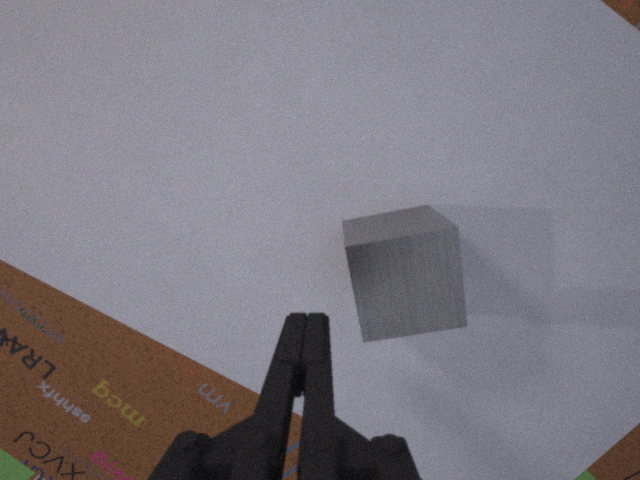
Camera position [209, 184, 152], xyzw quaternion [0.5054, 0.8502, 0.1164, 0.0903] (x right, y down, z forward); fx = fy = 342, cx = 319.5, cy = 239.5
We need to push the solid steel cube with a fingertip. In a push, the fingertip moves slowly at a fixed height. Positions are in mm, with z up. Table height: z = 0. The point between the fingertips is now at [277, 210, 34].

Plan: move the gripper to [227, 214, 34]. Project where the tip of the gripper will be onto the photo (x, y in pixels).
[382, 226]

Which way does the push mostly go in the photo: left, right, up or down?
up

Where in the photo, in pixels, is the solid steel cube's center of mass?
[397, 268]

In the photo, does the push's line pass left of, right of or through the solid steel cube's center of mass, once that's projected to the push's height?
Left of it

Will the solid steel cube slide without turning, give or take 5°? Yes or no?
No

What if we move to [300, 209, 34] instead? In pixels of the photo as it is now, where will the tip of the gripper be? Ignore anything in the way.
[278, 371]

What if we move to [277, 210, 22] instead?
[309, 313]
